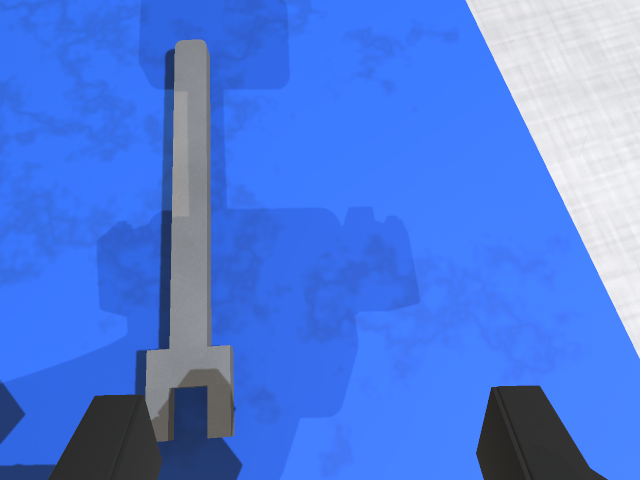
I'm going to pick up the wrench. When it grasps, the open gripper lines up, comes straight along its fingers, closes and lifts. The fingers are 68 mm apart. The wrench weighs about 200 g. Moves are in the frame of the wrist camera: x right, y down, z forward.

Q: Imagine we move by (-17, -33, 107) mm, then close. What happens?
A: A finger hits the wrench on the way in.

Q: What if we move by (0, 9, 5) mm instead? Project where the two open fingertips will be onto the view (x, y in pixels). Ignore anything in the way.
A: (161, 462) and (475, 455)

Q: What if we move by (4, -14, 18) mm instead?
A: (193, 346) and (476, 339)

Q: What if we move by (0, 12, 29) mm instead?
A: (188, 437) and (449, 430)

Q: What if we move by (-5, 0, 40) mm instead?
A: (181, 379) and (424, 373)

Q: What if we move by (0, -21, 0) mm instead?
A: (153, 325) and (482, 318)

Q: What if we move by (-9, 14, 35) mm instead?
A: (160, 437) and (410, 431)

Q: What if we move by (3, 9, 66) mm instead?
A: (223, 386) and (429, 381)
